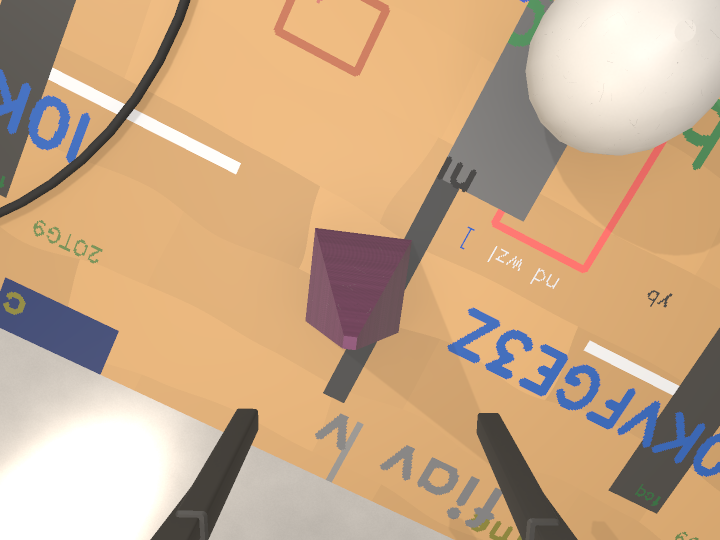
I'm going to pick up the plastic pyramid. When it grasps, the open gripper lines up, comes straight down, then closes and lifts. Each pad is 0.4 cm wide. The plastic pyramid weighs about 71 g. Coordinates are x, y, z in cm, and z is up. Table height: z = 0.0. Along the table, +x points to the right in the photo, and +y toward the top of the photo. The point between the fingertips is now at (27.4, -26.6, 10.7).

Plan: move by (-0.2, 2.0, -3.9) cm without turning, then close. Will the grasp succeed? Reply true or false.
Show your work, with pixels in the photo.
Open fingertips: (274, 313) and (447, 315)
Their height above the table: 6.9 cm
Way in: clear.
The fingers overlap it by 2.4 cm from their tips.
Width at the pads: 1.6 cm
Once gripped, the pads press on it about 15° from head-on.
Weight: about 71 g
Center of mass: (356, 292), 0.2 cm horizontally from the middle of where it's gripped
The pads can hold that.
Answer: true

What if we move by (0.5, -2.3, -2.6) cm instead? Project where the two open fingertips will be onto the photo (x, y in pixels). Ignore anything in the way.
(293, 443) and (470, 446)

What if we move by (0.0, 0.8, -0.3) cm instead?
(260, 388) and (475, 392)

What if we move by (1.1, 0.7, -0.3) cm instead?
(299, 393) and (514, 397)

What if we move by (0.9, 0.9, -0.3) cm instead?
(292, 385) and (508, 388)

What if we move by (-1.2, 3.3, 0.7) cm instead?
(202, 315) and (443, 319)

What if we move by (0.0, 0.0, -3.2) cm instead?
(281, 374) and (457, 377)

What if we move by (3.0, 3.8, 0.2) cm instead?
(362, 292) and (598, 295)

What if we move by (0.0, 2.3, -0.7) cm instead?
(261, 332) and (474, 335)
